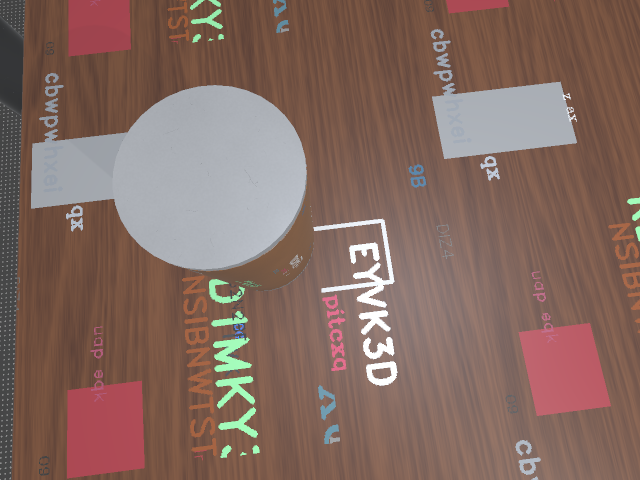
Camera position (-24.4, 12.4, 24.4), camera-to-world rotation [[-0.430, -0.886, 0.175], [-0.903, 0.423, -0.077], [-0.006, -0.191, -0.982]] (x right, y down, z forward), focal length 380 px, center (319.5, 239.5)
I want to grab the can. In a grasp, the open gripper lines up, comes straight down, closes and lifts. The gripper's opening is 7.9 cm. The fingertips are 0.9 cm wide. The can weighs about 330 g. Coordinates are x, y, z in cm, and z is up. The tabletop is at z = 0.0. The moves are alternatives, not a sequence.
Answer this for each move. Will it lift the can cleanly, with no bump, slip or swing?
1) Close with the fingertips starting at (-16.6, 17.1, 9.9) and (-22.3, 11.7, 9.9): Yes.
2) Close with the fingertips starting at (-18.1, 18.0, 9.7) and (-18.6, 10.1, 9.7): Yes.
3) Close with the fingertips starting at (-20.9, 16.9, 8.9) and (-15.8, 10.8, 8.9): Yes.
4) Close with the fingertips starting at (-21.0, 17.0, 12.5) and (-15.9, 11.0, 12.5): No.
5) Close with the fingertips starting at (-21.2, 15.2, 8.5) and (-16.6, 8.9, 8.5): No.
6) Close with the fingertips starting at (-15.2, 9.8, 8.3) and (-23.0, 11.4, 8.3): No.
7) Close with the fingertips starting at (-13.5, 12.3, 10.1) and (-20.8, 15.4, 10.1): No.
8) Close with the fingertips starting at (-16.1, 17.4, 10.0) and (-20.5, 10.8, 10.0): Yes.
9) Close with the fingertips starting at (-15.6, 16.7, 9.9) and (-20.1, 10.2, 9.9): Yes.
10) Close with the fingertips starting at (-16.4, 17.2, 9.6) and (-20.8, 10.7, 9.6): Yes.
